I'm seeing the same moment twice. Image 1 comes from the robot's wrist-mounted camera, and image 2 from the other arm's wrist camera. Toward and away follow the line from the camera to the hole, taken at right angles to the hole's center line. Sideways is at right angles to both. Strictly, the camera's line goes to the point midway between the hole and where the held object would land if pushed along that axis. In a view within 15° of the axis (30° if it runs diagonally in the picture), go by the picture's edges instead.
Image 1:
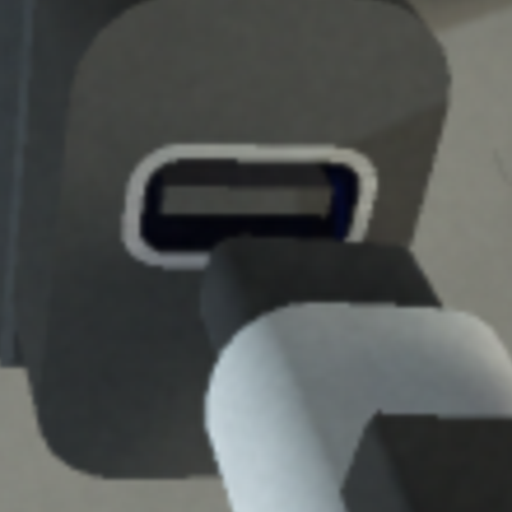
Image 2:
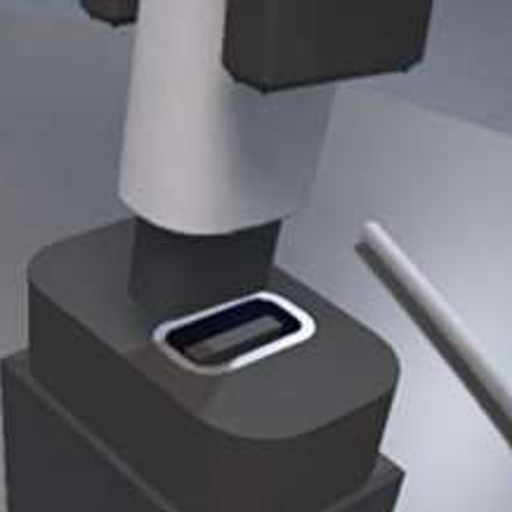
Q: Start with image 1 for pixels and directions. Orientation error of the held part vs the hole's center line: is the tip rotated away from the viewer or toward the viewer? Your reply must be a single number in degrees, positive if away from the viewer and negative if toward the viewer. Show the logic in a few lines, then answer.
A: Tip at [308, 283]
10 mm back along its center line: [350, 373]
If it were straight, that would be at [352, 380]
The difference has a component of 7.0 px toward the viewer
At about 11.13 px/mm, that's 7.0 / 11.13 = 0.6 mm
Its tail end leans asin(0.6 / 10) = 3° that way, so its tip points away from the viewer
=> +3

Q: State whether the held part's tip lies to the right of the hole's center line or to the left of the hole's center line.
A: right

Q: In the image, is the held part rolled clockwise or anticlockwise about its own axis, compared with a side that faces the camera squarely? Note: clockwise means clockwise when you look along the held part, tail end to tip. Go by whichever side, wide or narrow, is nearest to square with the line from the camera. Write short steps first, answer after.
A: Across its tip, its midline runs from [202, 278] to [409, 288]
Square to the camera, that would run from [209, 329] to [407, 237]
So it's rolled about 33° clockwise
=> clockwise

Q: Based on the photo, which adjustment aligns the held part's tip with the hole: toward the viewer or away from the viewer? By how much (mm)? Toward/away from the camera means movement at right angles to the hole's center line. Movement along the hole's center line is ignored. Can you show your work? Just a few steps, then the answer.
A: Image 1: tip at [308, 283], hole at [251, 207]
Image 2: tip at [198, 289], hole at [235, 330]
Let g be the gap along the axis, d the offset away from image 1's camera, and s the offset to the right in image 1
s ≈ 1.4 mm
In image 1 it looks 6.3 mm out along the axis: 0.62 g + 0.78 d - 0.01 s = 6.3
In image 2 it looks -4.4 mm across the axis (right is positive): -0.98 d - 0.22 s = -4.4
Solving: g = 4.9 mm, d = 4.2 mm
=> toward, 4.2 mm
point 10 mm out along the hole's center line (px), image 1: [292, 296]
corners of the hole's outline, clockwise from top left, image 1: [148, 157], [367, 162], [344, 254], [134, 253]
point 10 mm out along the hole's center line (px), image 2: [246, 251]
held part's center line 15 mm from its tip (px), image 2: [221, 163]
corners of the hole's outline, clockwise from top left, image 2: [154, 335], [263, 293], [312, 327], [203, 373]
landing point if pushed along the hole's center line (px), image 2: [194, 327]
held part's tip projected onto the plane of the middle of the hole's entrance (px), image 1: [288, 241]

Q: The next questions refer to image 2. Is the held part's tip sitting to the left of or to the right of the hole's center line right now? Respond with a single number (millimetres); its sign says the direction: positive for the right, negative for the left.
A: -4.4

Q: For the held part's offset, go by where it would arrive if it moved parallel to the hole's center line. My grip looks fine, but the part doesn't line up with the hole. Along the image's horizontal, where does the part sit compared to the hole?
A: To the left of it.
